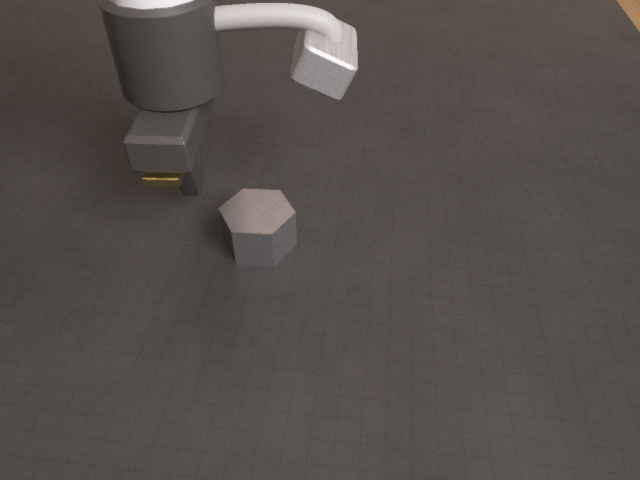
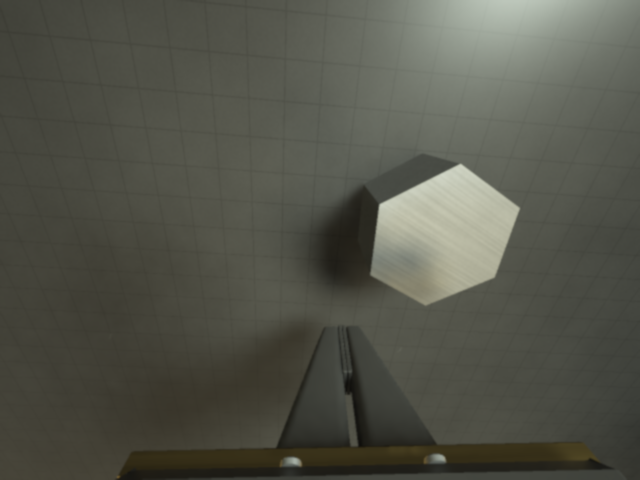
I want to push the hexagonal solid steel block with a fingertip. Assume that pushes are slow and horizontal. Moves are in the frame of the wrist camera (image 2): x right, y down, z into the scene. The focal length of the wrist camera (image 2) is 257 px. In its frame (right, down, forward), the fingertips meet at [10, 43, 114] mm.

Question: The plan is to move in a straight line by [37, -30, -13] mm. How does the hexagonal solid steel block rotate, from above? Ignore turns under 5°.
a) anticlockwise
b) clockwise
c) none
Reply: a
